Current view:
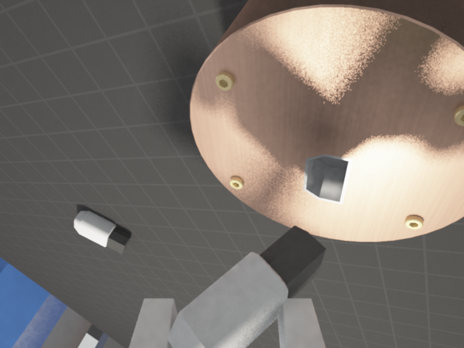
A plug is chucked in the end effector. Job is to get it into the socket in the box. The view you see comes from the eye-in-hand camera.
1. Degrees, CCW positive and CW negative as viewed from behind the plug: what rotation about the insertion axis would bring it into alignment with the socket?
4.4°
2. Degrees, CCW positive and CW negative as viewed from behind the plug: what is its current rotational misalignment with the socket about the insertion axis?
-4.4°
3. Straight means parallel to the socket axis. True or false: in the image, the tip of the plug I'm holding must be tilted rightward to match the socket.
False
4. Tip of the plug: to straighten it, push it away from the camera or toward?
Away
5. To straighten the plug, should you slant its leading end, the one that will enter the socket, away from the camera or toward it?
away
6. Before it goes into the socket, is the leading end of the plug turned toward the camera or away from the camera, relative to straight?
toward
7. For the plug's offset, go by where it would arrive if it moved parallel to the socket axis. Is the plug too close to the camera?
No.
